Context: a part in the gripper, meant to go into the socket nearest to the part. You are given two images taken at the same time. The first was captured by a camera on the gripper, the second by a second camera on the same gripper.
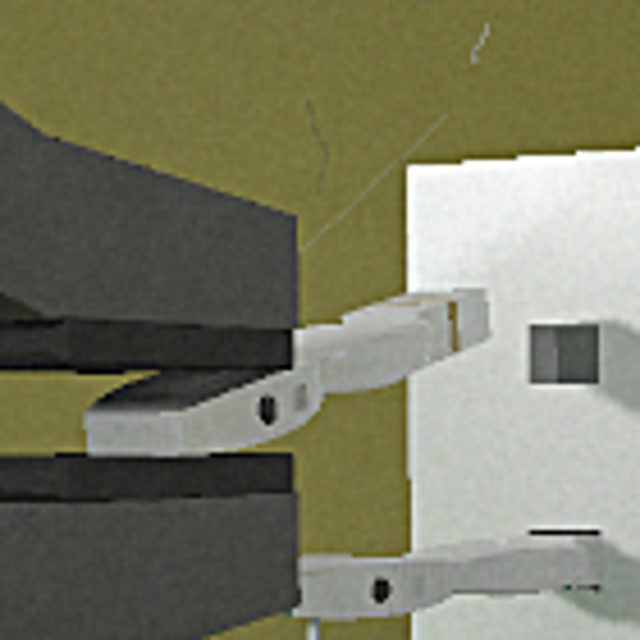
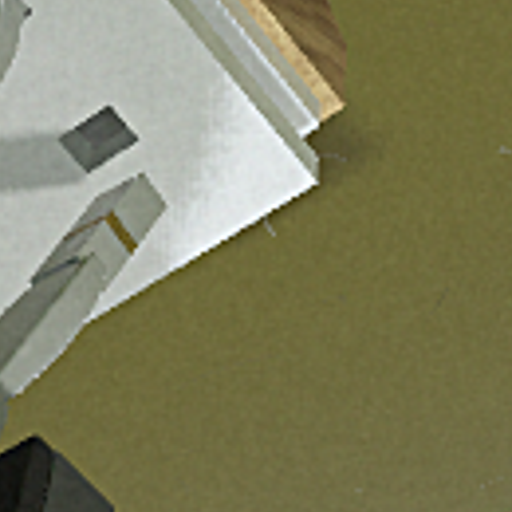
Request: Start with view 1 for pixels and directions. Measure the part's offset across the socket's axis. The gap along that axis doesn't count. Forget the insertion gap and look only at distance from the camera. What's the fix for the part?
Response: Move it toward the camera.
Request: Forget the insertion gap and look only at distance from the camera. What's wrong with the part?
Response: Too far from the camera.
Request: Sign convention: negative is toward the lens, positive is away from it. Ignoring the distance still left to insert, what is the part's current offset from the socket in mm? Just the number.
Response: 2.9
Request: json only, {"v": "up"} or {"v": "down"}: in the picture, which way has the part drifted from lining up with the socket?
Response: {"v": "up"}
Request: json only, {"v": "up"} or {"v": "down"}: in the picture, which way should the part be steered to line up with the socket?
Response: {"v": "down"}
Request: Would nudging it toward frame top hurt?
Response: Yes
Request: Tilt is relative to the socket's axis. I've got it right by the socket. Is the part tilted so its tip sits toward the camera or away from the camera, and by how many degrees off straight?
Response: Tip away from the camera, 12°
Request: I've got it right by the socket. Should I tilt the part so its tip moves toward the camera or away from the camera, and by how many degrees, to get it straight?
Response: Tip toward the camera, 12°
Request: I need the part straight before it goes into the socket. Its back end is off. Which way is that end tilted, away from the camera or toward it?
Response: Toward the camera.
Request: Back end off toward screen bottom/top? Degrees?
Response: Toward screen bottom, 9°
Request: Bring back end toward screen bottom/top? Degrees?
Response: Toward screen top, 9°
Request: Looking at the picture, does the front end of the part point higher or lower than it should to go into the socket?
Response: higher
